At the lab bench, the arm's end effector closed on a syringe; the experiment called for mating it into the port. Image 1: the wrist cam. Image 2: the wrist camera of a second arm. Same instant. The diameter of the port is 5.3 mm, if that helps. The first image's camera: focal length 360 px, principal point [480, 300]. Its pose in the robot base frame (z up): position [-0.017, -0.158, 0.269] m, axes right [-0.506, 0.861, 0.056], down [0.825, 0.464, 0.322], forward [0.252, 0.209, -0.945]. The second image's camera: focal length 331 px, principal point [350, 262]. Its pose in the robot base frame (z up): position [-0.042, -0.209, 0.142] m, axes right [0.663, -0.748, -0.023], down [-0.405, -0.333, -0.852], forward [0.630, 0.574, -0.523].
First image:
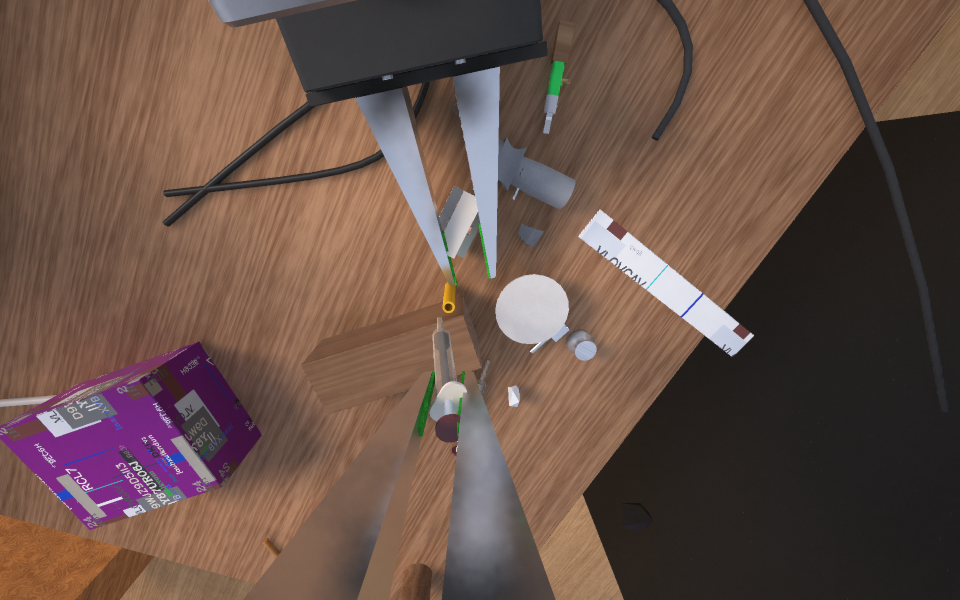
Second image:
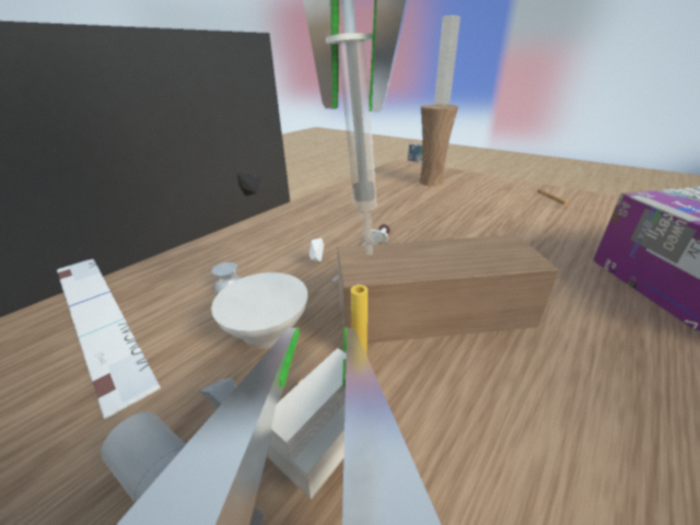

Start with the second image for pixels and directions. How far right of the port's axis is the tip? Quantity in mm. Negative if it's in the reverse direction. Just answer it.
+4.9
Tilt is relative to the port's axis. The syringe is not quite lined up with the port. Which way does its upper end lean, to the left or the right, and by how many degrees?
To the left, 5°
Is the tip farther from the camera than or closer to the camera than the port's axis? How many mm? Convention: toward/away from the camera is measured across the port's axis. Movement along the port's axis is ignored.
closer, 0.8 mm
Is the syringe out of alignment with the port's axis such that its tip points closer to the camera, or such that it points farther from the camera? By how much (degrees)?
closer, 3 degrees
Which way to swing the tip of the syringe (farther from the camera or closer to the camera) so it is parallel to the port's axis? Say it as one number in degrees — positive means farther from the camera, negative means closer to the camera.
+3
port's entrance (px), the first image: [448, 307]
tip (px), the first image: [439, 319]
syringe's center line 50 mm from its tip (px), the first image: [444, 362]
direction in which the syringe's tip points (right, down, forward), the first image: [-0.15, -0.35, 0.92]
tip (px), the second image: [369, 253]
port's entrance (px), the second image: [359, 289]
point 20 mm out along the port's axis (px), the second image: [358, 253]
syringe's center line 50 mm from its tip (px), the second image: [359, 135]
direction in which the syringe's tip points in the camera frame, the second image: [0.11, 0.87, 0.47]
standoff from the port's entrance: 20.7 mm
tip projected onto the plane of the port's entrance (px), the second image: [369, 290]
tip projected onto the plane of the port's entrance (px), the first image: [441, 307]
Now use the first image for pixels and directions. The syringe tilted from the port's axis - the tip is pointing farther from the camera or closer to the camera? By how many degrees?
closer, 1 degree
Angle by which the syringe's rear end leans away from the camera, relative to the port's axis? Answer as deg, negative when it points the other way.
+1
